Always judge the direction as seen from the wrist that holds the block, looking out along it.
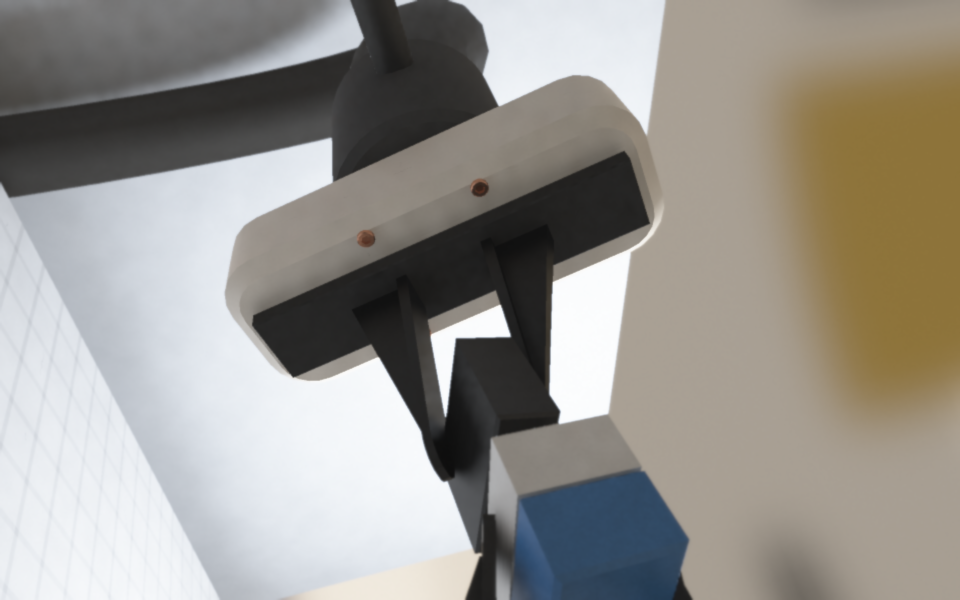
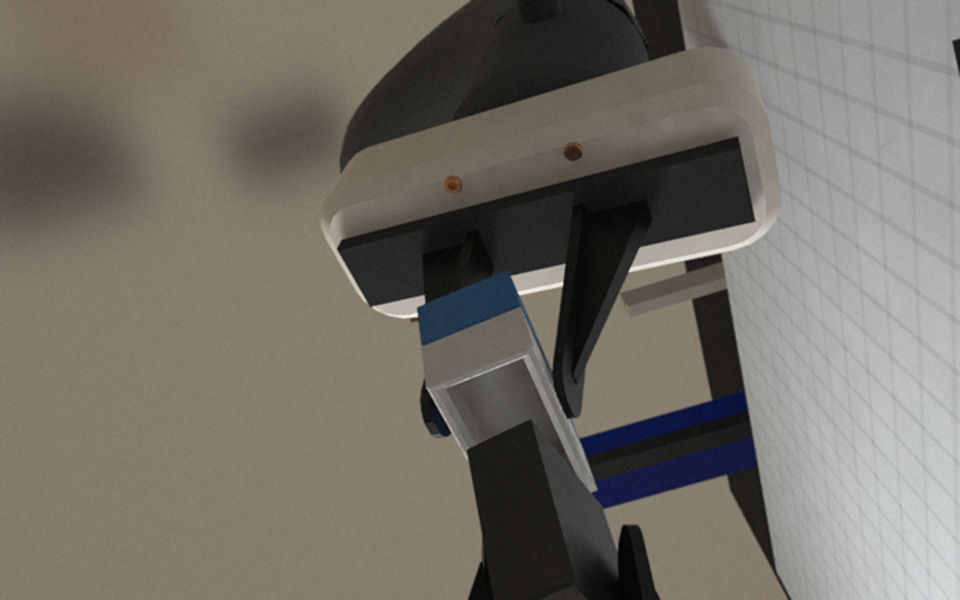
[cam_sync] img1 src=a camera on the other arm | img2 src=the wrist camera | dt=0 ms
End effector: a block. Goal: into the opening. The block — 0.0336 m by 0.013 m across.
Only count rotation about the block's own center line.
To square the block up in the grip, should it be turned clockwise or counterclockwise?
Clockwise
